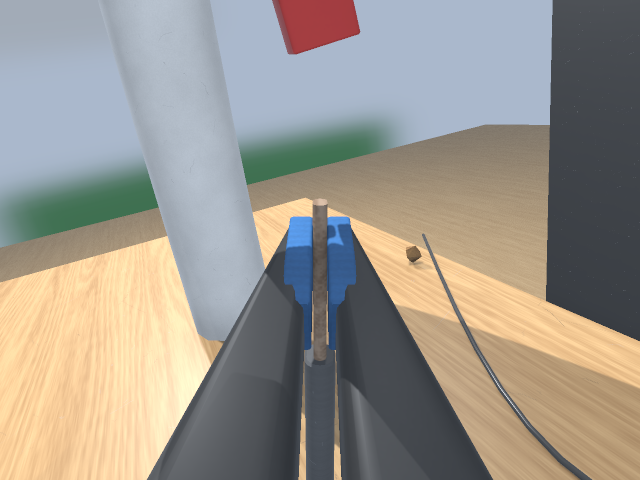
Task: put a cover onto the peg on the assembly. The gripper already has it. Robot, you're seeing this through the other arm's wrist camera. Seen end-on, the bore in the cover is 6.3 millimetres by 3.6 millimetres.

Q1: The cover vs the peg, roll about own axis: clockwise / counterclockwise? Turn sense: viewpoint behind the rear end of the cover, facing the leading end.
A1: Counterclockwise

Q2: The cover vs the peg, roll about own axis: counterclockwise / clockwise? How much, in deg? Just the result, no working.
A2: Counterclockwise, 7.8°

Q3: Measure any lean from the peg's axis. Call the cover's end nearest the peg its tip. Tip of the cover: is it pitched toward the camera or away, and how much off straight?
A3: Away, 6.2°

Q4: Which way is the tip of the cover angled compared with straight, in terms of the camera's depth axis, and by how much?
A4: Away from the camera, 6.2°

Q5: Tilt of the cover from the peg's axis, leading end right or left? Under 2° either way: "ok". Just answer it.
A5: Right

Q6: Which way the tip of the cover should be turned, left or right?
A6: It should be turned to the left.
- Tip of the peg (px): [320, 202]
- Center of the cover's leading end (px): [321, 45]
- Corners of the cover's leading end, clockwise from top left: [287, 55], [344, 36], [361, 33], [294, 55]
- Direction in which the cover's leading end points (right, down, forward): [0.28, 0.86, 0.43]

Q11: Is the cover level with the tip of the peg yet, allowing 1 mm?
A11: No
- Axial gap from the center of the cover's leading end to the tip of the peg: 32 mm
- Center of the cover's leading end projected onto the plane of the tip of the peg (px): [321, 200]
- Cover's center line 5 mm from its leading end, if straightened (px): [321, 17]
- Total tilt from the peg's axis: 17.2°
